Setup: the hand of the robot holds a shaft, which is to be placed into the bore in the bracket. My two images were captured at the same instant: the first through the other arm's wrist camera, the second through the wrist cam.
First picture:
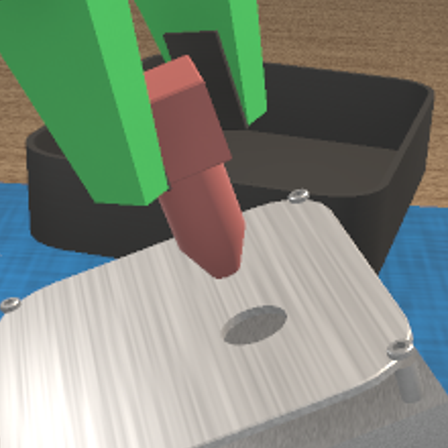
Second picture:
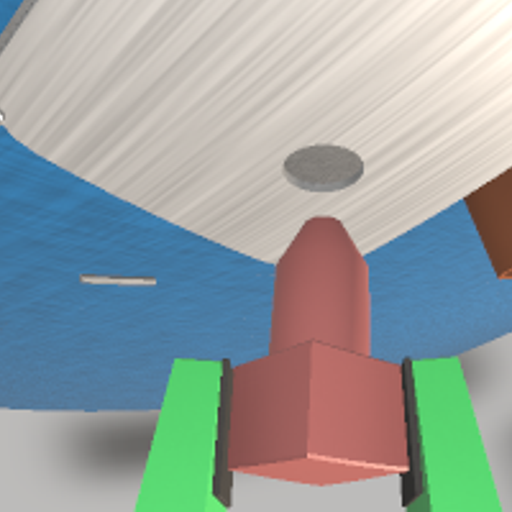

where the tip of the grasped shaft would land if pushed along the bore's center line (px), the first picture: [245, 324]
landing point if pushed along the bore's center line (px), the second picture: [322, 162]
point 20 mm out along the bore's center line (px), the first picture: [227, 250]
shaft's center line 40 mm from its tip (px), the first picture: [162, 109]
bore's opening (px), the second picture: [323, 169]
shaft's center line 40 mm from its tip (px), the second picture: [316, 438]
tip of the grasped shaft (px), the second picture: [323, 225]
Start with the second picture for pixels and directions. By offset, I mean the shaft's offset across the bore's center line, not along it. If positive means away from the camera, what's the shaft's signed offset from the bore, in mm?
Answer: -2.3 mm
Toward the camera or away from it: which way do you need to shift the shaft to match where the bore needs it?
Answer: Away
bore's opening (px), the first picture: [253, 324]
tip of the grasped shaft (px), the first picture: [225, 270]
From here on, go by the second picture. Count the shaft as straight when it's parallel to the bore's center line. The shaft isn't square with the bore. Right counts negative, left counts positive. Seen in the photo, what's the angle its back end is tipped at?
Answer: 2°
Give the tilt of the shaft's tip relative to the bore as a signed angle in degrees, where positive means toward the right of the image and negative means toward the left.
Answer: +2°
